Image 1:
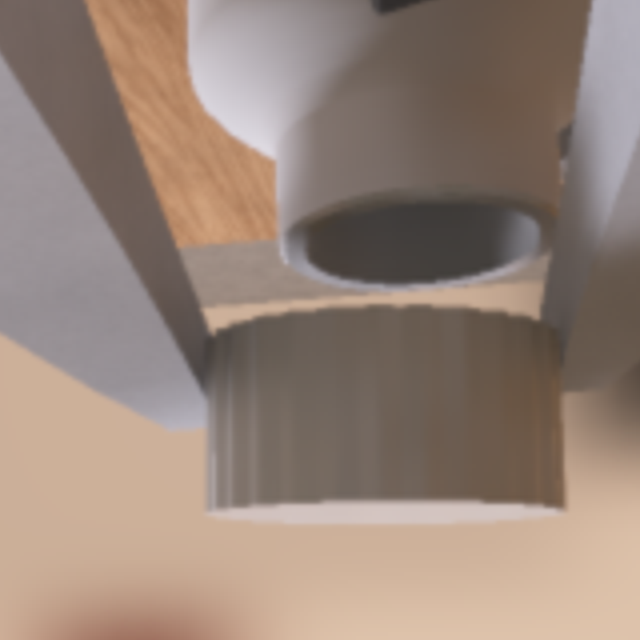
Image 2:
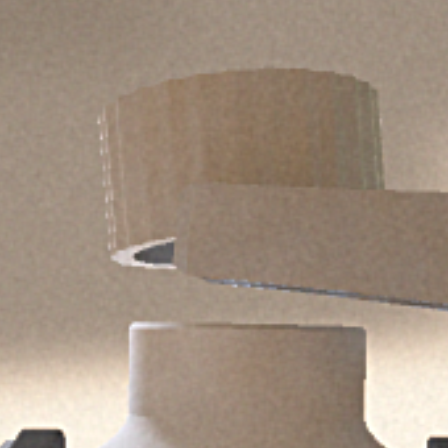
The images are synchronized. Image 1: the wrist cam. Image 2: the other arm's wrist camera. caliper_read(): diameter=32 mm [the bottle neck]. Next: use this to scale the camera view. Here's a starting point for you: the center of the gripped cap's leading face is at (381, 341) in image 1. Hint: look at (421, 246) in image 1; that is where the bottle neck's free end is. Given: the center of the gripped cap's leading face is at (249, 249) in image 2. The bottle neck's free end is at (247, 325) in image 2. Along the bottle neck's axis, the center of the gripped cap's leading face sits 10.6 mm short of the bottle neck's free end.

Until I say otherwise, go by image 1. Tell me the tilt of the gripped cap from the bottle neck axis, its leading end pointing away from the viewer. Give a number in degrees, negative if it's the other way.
-5.6
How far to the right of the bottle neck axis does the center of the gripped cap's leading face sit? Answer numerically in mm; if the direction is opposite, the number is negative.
-5.2
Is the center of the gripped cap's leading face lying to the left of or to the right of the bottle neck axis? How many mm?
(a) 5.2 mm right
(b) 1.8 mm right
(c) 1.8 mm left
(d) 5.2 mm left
d
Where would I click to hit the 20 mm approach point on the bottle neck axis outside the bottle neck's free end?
(434, 420)
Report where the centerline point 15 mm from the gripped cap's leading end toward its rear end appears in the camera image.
(383, 477)
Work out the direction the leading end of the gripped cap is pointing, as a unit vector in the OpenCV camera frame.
[0.00, -0.98, 0.17]
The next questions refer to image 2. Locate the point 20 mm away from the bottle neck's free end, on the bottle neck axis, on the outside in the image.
(250, 174)
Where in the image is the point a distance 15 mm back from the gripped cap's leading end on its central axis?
(241, 140)
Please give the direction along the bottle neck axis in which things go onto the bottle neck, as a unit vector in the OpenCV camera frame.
[-0.02, 1.00, 0.09]
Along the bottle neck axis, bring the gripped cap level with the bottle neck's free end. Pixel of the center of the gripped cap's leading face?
(248, 326)
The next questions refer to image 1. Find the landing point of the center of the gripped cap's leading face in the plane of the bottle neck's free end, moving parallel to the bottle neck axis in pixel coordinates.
(375, 250)
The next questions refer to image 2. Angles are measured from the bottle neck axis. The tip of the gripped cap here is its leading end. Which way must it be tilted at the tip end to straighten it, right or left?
left
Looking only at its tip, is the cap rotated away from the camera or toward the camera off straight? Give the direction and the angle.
Toward the camera, 2.9°
